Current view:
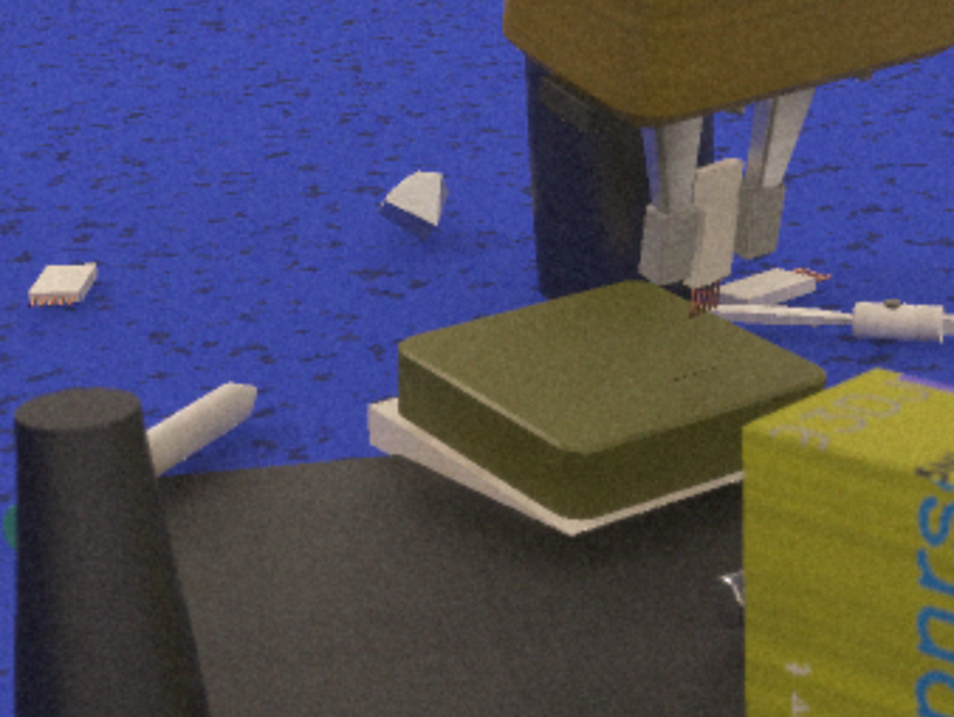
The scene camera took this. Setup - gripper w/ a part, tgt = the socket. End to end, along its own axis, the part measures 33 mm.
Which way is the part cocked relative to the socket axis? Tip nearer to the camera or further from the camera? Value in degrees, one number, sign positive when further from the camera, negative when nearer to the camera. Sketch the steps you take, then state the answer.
Tip at (703, 313)
30 mm back along its center line: (718, 179)
If it were straight, that would be at (711, 180)
The difference has a component of 2.6 px further from the camera
At about 1.56 px/mm, that's 2.6 / 1.56 = 1.7 mm
Its rear end leans asin(1.7 / 30) = 3° that way, so its tip points nearer to the camera
Final answer: -3

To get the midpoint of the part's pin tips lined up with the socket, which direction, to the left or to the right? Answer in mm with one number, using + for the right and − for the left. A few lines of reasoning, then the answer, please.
Tip at (703, 313), socket at (695, 373)
Gap along the axis ≈ 11.3 mm
Pushed straight in, it lands at (700, 361)
Its miss has a component of 4.5 px to the right
Scale that way ≈ 4.64 px/mm
Offset = 4.5 / 4.64 = 1.0 mm
Final answer: -1.0

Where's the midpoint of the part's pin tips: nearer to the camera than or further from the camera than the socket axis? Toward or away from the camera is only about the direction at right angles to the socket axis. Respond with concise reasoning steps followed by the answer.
Tip at (703, 313), socket at (695, 373)
Gap along the axis ≈ 11.3 mm
Pushed straight in, it lands at (700, 361)
Its miss has a component of 13.1 px further from the camera
Scale that way ≈ 1.86 px/mm
Offset = 13.1 / 1.86 = 7.0 mm
Final answer: Further

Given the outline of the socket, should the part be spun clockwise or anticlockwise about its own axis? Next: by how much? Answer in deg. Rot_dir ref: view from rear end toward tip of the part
Clockwise, 19°

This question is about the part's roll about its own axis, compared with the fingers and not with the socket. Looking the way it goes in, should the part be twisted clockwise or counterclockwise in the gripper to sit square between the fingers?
It should be twisted clockwise in the gripper.

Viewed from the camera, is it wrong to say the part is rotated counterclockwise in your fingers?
No

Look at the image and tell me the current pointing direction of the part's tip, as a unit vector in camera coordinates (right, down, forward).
[-0.09, 0.93, 0.37]

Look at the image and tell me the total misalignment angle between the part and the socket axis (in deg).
4°
